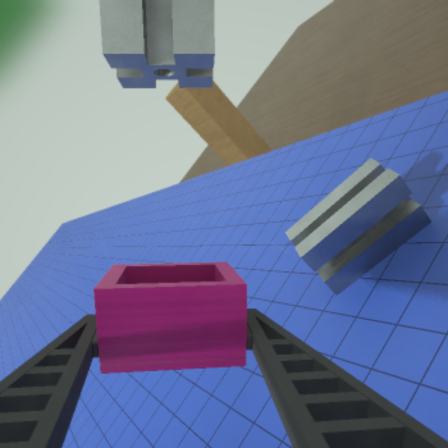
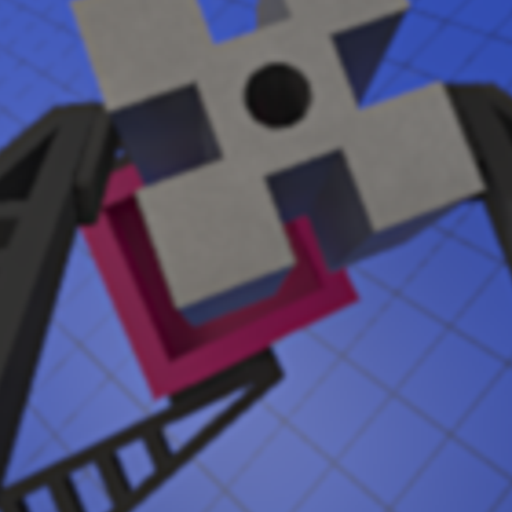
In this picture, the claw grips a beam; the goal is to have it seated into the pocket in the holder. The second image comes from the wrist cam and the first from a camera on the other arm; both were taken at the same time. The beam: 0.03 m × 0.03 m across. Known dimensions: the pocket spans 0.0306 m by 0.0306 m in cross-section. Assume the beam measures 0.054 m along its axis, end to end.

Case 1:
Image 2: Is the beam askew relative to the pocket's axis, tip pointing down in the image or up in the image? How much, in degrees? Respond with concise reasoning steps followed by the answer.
Tip at (262, 180)
50 mm back along its center line: (276, 103)
If it were straight, that would be at (251, 115)
The difference has a component of 11.9 px up in the image
At about 10.27 px/mm, that's 11.9 / 10.27 = 1.2 mm
Its rear end leans asin(1.2 / 50) = 1° that way, so its tip points down in the image
=> down, 1°

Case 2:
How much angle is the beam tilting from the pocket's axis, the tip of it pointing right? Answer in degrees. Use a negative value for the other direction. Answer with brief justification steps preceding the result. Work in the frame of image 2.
Tip at (262, 180)
50 mm back along its center line: (276, 103)
If it were straight, that would be at (251, 115)
The difference has a component of 24.7 px right
At about 10.5 px/mm, that's 24.7 / 10.5 = 2.4 mm
Its rear end leans asin(2.4 / 50) = 3° that way, so its tip points left
=> -3

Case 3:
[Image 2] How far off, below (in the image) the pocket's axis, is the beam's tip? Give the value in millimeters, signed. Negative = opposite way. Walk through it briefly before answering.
Tip at (262, 180), pocket at (213, 247)
Gap along the axis ≈ 59.5 mm
Pushed straight in, it lands at (269, 220)
Its miss has a component of 27.7 px up in the image
Scale that way ≈ 5.49 px/mm
Offset = 27.7 / 5.49 = 5.0 mm
=> -5.0

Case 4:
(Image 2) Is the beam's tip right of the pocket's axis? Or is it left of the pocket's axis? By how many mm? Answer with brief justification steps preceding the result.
Tip at (262, 180), pocket at (213, 247)
Gap along the axis ≈ 59.5 mm
Pushed straight in, it lands at (269, 220)
Its miss has a component of 55.8 px right
Scale that way ≈ 5.49 px/mm
Offset = 55.8 / 5.49 = 10.2 mm
=> right, 10.2 mm

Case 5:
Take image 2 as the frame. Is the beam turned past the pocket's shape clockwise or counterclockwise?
clockwise

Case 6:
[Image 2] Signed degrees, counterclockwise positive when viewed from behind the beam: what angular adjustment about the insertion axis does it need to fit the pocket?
+4

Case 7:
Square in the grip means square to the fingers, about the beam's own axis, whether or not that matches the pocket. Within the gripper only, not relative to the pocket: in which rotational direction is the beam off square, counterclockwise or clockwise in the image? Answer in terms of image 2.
Counterclockwise
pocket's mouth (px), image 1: (171, 273)
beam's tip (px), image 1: (163, 72)
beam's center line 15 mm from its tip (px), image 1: (161, 17)
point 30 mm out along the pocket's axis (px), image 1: (167, 172)
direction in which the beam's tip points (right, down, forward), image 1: [0.01, 0.98, 0.19]
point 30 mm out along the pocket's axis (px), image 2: (201, 234)
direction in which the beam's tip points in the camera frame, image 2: [-0.14, 0.24, 0.96]
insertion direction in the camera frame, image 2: [-0.09, 0.22, 0.97]
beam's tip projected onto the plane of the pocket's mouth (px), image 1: (170, 267)
